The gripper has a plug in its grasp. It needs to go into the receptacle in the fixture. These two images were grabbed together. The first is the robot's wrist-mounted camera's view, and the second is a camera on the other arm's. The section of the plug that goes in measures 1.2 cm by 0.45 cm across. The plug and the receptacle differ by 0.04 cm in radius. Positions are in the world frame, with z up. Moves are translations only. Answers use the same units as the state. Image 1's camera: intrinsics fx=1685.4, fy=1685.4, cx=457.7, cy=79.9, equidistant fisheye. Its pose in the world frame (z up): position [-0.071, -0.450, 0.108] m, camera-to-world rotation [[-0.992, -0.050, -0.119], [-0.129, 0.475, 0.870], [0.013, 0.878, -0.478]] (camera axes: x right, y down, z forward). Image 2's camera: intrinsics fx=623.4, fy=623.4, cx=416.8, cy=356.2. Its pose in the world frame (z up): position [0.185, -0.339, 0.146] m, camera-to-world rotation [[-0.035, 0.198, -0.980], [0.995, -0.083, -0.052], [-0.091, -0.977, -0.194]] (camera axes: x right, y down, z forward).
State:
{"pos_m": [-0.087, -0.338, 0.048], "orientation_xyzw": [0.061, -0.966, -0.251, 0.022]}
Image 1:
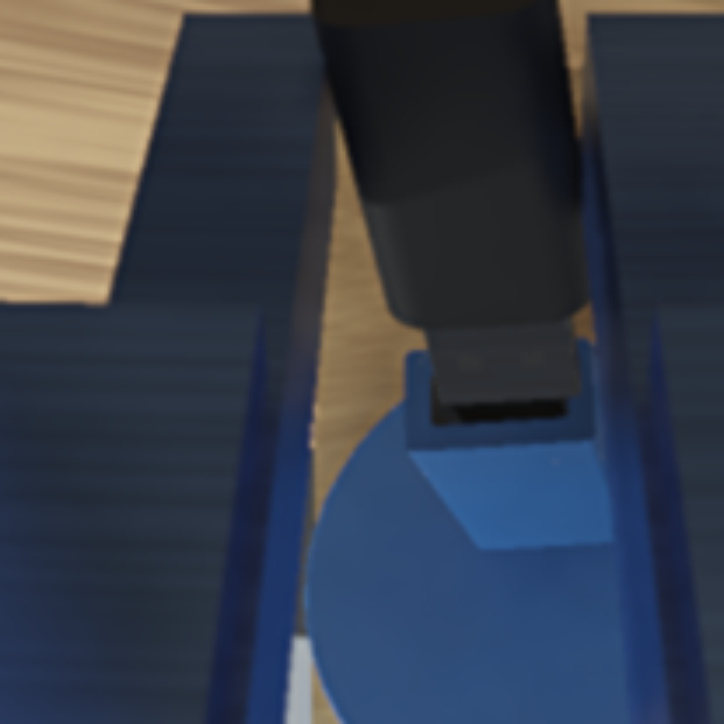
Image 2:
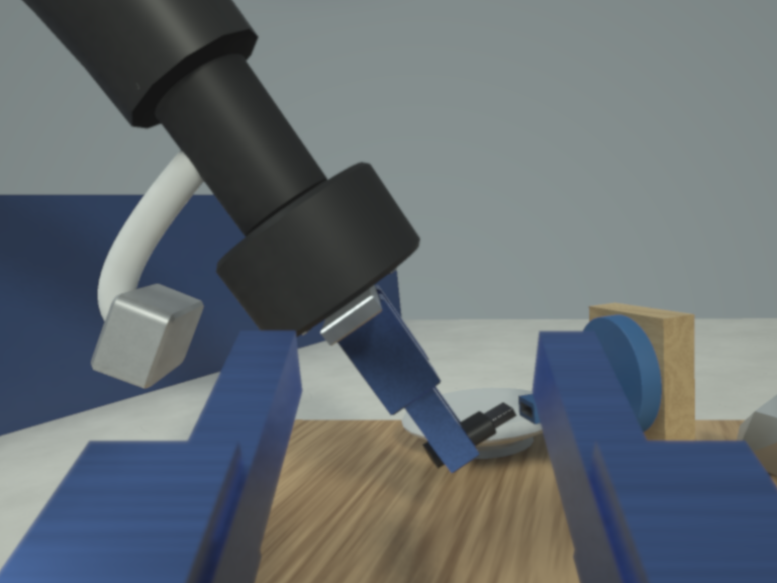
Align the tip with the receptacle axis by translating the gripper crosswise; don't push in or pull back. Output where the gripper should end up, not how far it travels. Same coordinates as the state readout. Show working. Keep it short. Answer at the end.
Now at [-0.087, -0.338, 0.048]
Move by [0.002, 0.001, -0.001]
x: -0.087 + 0.002 = -0.085
y: -0.338 + 0.001 = -0.337
z: 0.048 - 0.001 = 0.047
=> [-0.085, -0.337, 0.047]
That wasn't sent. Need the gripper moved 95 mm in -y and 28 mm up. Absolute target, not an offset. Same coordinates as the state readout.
[-0.087, -0.433, 0.076]
